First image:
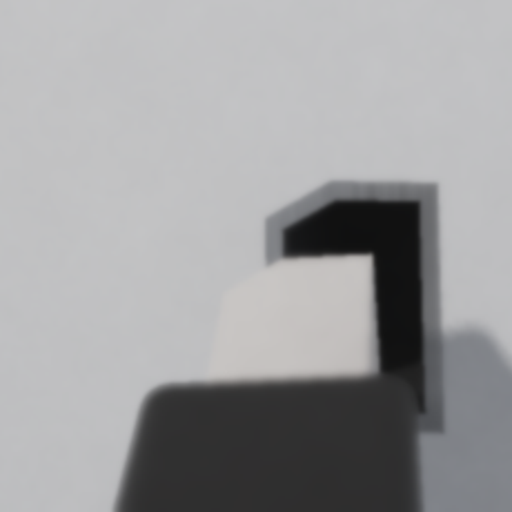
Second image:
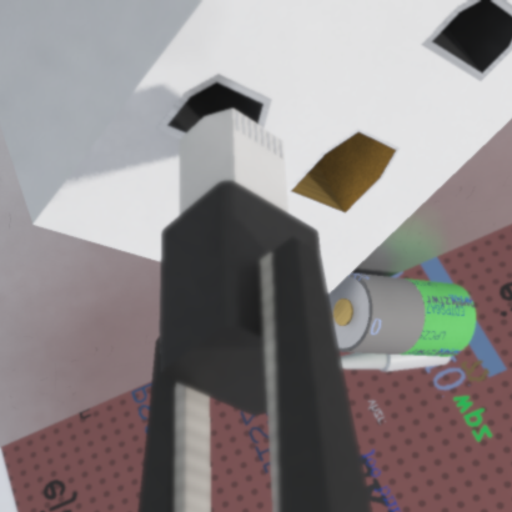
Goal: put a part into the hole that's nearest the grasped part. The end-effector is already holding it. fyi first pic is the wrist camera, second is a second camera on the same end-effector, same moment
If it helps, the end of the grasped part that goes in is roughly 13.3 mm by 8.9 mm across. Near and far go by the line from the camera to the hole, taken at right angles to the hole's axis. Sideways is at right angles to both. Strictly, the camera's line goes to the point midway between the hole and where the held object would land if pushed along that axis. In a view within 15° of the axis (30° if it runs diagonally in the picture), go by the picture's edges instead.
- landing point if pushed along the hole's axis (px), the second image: (219, 107)
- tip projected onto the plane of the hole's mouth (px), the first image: (336, 324)

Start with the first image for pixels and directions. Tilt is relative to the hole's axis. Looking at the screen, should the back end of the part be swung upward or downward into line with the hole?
upward

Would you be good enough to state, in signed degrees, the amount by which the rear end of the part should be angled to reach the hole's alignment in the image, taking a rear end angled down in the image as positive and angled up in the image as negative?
-13°

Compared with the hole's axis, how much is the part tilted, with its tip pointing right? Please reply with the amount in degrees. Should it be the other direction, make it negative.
-13

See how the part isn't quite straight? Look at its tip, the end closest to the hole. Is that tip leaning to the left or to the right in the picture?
Left
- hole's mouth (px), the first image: (353, 304)
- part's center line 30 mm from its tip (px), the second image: (243, 317)
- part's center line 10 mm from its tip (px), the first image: (294, 451)
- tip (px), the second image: (236, 142)
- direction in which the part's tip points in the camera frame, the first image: [0.01, -0.25, 0.97]
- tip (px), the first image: (304, 357)

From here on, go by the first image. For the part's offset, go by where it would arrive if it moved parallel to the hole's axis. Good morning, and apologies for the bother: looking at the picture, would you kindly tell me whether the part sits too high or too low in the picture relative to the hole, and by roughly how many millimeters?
Too low, by 1.4 mm

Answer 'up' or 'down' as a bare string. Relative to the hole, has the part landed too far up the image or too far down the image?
down

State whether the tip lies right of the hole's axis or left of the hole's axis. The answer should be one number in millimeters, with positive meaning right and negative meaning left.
-1.1
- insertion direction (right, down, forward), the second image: [-0.32, -0.78, 0.54]
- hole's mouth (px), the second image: (220, 116)
